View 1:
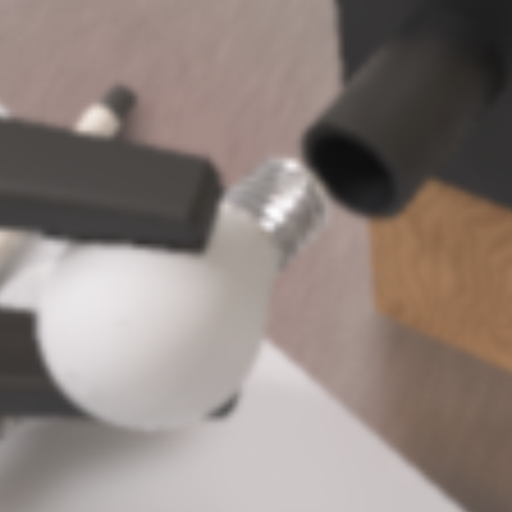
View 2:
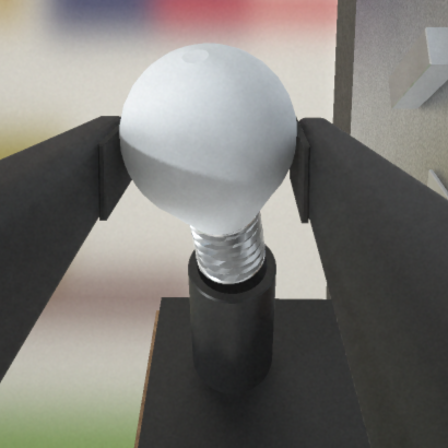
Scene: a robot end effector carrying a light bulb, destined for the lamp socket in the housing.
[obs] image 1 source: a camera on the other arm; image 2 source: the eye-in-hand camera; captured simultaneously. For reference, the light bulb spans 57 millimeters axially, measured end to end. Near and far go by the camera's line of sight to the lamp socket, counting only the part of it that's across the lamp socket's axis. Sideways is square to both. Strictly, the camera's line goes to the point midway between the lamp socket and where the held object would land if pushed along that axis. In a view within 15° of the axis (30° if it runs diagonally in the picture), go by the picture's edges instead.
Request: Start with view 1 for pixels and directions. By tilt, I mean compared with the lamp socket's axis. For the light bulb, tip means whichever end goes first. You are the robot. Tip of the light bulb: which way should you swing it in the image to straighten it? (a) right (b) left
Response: b
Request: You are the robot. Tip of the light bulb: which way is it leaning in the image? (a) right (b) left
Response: a
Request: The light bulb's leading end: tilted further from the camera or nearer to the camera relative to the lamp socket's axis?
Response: further
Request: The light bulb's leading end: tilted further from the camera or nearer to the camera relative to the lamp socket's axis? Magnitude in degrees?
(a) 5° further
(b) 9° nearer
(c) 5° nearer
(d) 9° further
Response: a
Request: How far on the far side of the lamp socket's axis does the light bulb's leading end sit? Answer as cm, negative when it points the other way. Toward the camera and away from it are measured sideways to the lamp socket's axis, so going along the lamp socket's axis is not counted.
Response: 0.31
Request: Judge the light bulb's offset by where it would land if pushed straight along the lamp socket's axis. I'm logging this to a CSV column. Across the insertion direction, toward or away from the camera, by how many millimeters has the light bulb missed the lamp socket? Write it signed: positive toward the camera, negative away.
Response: -3.1
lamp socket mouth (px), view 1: x=352, y=173
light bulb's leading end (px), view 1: x=294, y=195
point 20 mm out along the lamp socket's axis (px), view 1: x=291, y=244
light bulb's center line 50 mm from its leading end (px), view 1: x=106, y=358
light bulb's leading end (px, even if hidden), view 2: x=231, y=256
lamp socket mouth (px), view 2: x=232, y=264
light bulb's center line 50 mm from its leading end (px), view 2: x=200, y=85
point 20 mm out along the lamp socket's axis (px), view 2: x=231, y=206
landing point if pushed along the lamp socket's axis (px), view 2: x=231, y=283
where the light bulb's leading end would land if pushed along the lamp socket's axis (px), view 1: x=324, y=162
